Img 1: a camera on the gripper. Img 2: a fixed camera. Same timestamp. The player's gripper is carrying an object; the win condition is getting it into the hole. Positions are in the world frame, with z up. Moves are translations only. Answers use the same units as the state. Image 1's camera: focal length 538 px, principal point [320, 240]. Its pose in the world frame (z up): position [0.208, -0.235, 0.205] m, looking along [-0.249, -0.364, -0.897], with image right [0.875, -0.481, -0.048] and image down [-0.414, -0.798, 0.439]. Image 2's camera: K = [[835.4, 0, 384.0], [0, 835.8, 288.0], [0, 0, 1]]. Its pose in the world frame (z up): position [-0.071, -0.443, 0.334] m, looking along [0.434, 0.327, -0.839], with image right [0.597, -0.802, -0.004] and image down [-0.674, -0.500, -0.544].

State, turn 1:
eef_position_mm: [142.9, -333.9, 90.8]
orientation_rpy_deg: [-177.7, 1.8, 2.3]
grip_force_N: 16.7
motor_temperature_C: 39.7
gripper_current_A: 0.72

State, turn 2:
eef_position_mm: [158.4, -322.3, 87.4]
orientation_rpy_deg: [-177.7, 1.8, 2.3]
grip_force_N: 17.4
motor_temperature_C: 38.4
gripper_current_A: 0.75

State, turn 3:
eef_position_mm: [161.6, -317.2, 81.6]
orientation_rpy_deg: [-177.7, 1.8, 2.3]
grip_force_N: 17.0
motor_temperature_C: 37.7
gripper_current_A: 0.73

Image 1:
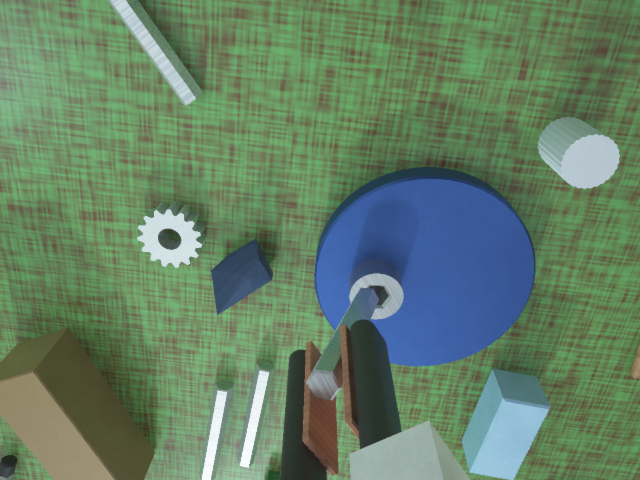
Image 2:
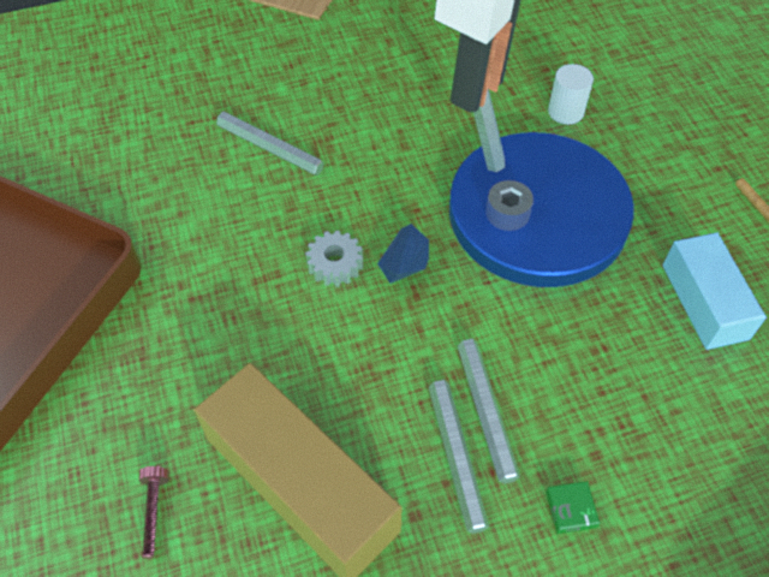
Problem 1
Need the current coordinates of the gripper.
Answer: [161.6, -317.2, 81.6]

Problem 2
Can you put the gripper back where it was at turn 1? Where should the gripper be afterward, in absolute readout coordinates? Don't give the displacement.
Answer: [142.9, -333.9, 90.8]

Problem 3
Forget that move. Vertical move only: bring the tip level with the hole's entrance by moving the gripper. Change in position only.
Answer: [0.0, 0.0, -15.4]
